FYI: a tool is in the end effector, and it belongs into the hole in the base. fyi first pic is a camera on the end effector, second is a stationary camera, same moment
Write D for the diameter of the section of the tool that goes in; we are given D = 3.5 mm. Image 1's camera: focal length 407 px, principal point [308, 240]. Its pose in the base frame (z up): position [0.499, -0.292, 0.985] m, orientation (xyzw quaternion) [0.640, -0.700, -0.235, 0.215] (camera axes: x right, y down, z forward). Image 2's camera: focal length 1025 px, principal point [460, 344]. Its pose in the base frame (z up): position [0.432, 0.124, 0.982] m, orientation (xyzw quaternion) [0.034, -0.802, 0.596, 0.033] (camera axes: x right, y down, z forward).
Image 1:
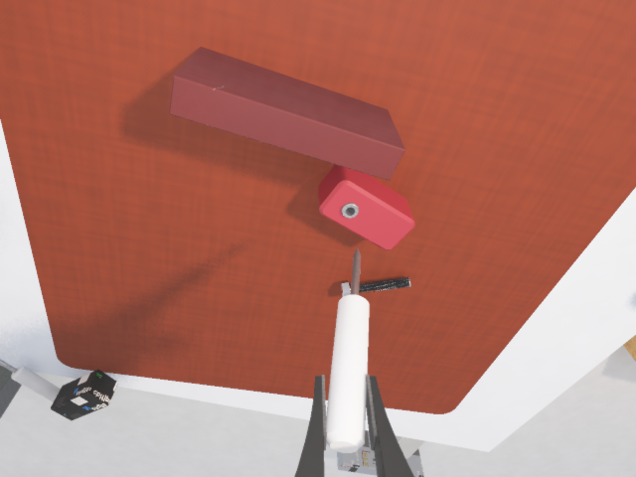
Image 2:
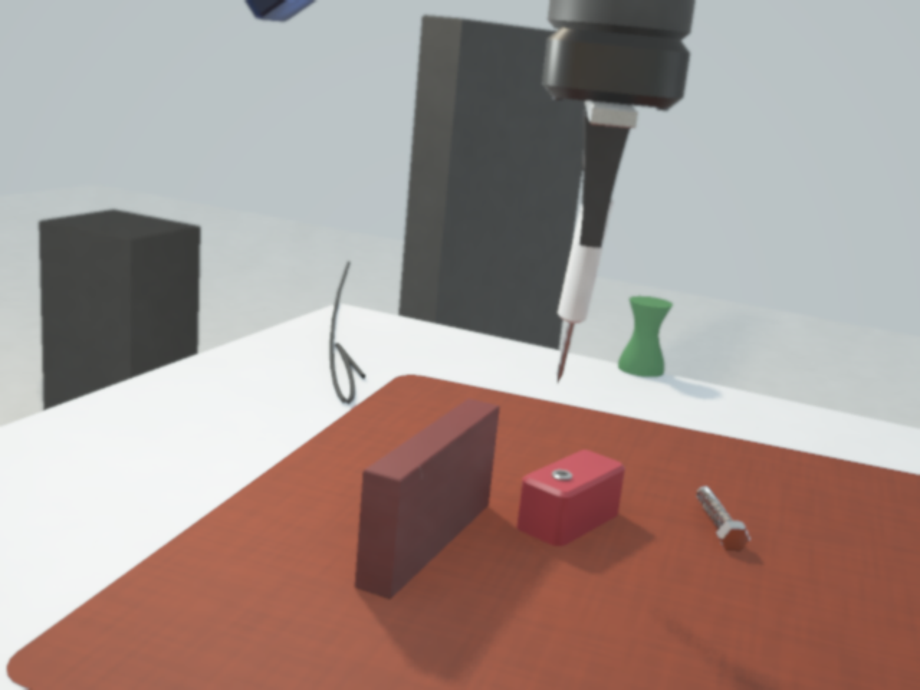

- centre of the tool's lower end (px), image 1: [357, 248]
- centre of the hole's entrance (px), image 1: [350, 211]
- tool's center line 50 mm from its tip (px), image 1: [351, 339]
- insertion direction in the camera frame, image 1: [0.00, -0.60, 0.80]
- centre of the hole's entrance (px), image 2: [562, 473]
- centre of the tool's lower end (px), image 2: [557, 384]
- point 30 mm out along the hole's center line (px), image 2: [570, 411]
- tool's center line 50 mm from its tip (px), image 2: [580, 279]
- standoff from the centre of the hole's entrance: 42.1 mm
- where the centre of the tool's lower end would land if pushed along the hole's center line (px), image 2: [546, 471]
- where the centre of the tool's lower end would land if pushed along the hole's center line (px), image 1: [350, 200]

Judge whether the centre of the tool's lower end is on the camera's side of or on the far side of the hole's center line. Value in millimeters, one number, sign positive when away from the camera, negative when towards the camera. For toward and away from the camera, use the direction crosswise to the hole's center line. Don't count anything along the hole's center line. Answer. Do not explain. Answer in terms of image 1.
-7.3

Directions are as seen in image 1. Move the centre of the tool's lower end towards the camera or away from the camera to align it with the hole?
away

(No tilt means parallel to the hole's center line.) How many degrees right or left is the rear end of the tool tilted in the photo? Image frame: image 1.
9° left.

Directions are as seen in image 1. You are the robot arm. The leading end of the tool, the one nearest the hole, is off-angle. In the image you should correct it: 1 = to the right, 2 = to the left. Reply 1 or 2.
2

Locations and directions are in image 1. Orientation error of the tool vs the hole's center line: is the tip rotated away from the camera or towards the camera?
towards

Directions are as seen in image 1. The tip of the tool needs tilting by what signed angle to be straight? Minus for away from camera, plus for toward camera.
-3°
